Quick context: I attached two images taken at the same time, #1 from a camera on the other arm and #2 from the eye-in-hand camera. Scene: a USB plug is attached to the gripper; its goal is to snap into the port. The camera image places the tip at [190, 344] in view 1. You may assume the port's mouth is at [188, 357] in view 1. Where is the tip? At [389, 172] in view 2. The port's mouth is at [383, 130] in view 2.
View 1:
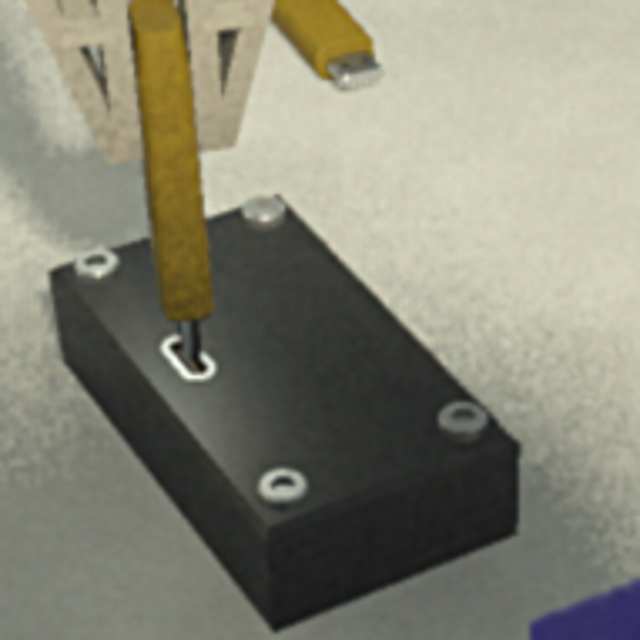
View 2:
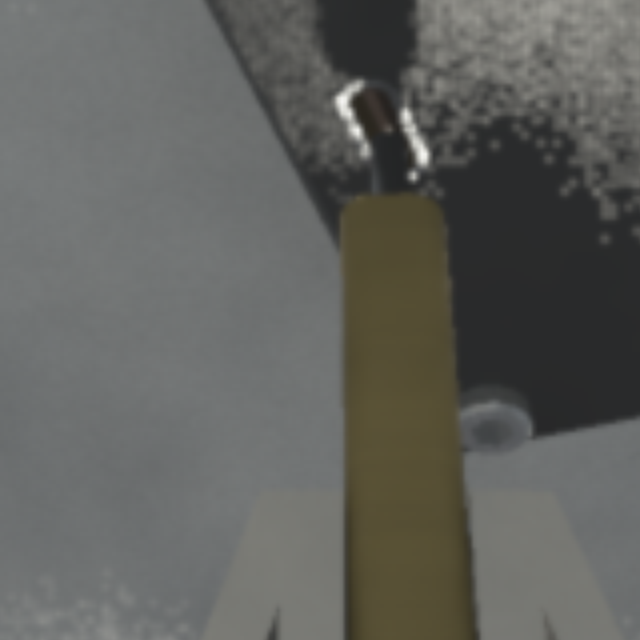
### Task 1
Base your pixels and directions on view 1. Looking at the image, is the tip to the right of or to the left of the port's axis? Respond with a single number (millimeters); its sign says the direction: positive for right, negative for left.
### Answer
+0.4
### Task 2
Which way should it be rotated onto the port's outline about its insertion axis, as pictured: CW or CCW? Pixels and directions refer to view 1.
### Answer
CCW
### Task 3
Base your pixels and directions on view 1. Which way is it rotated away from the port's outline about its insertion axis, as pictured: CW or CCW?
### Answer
CW
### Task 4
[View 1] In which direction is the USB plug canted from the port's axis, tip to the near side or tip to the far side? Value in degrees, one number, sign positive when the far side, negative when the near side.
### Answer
-2.3
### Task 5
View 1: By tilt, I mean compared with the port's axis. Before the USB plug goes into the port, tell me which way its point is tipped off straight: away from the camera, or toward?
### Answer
Toward
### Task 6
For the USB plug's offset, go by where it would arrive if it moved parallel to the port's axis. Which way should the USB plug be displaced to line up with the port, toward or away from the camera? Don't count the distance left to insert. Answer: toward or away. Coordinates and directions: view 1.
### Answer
away
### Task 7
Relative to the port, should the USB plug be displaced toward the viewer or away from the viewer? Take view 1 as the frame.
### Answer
Away from the viewer
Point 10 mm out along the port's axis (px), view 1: [181, 296]
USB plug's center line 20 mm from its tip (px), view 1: [176, 213]
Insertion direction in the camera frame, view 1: [0.00, 0.68, 0.74]
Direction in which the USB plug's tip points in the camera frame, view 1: [0.00, 0.71, 0.71]
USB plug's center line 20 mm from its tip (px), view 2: [400, 409]
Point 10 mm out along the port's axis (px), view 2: [386, 240]
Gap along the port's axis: 3.0 mm
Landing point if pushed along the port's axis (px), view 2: [388, 141]
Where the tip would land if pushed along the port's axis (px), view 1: [192, 362]
